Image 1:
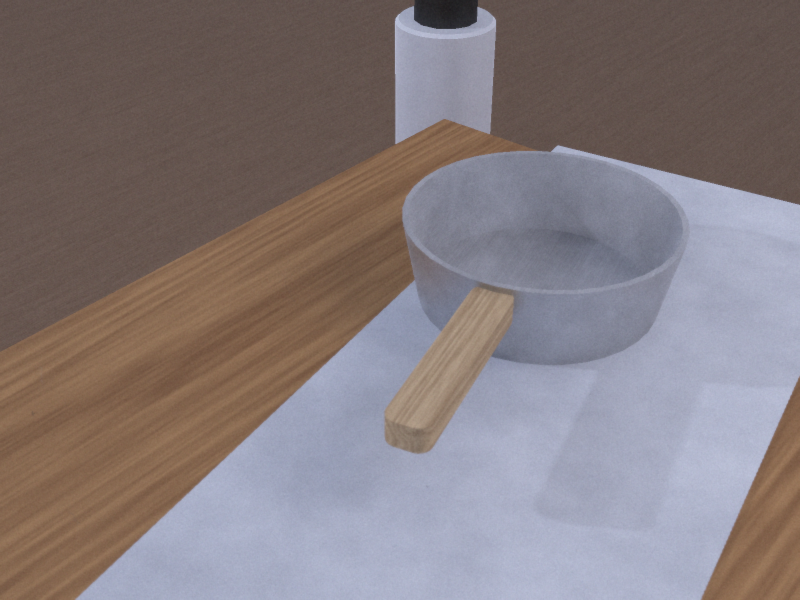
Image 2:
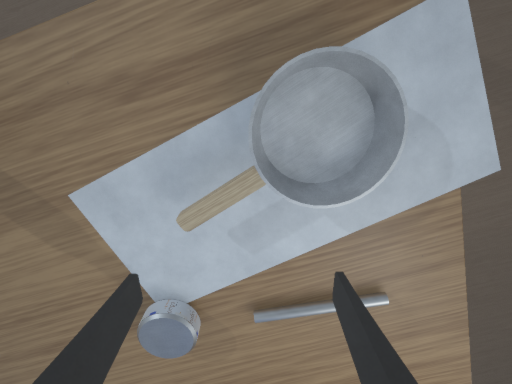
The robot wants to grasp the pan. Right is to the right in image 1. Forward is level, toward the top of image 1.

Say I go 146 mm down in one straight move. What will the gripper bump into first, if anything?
Nothing
